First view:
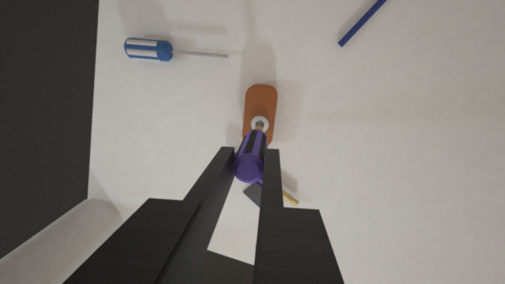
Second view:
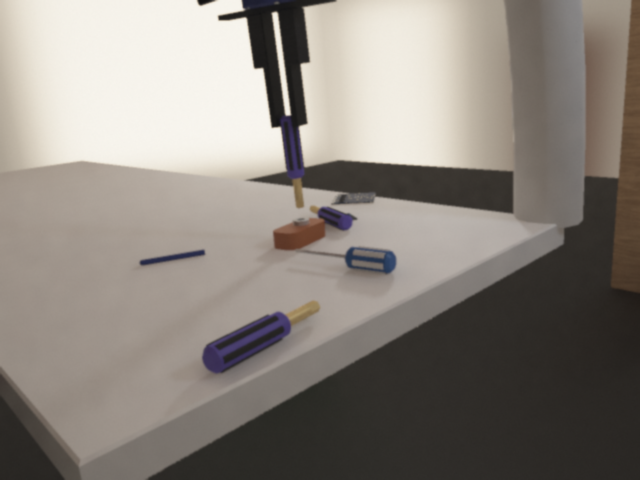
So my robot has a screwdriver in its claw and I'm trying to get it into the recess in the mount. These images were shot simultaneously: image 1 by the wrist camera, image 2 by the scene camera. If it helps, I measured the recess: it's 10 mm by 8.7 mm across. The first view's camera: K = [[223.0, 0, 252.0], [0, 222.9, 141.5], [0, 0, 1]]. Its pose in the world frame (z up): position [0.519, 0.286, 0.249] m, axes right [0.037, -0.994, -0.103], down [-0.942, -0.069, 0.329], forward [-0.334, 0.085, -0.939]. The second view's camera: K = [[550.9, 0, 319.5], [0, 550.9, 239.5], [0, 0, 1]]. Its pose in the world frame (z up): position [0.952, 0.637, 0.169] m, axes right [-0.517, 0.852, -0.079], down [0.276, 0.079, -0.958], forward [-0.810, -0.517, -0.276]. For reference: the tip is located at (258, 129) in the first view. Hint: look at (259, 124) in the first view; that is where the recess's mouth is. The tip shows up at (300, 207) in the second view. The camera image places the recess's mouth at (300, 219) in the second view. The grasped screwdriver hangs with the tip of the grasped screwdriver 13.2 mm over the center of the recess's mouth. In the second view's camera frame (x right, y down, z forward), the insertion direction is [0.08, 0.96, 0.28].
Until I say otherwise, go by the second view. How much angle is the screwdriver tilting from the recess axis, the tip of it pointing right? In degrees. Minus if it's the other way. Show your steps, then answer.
Tip at (300, 207)
50 mm back along its center line: (294, 162)
If it were straight, that would be at (296, 162)
The difference has a component of 1.7 px left
At about 0.92 px/mm, that's 1.7 / 0.92 = 1.8 mm
Its back end leans asin(1.8 / 50) = 2° that way, so its tip points right
Final answer: +2
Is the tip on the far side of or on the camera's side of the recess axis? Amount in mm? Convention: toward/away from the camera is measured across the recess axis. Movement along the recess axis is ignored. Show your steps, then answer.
The second view: tip at (300, 207), recess at (300, 219)
The first view: tip at (258, 129), recess at (259, 124)
Let g be the gap along the axis, d the offset away from the second view's camera, and s the offset to the right in the second view
s ≈ 0.6 mm
In the second view it looks 13.1 mm out along the axis: 0.97 g + 0.24 d = 13.1
In the first view it looks 0.5 mm across the axis (right is positive): 0.73 d - 0.68 s = 0.5
Solving: g = 13.2 mm, d = 1.2 mm
Final answer: far side, 1.2 mm
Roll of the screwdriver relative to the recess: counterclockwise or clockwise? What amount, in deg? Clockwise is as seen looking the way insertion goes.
counterclockwise, 4 deg
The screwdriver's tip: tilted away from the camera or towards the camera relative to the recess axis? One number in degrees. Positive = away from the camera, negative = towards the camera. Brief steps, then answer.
If it were straight, the screwdriver would be seen about 78° from end-on
It's seen about 76° from end-on
Its back end leans 78 - 76 = 2° towards the camera, so its tip points away from the camera
Final answer: +2
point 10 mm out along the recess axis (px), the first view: (259, 127)
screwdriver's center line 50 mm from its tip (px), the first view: (254, 144)
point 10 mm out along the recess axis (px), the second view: (299, 210)
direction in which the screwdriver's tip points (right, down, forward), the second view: [0.11, 0.94, 0.31]
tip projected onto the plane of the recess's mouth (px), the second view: (301, 218)
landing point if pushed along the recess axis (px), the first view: (259, 126)
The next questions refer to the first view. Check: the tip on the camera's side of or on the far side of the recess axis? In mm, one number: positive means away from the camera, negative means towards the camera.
+1.3
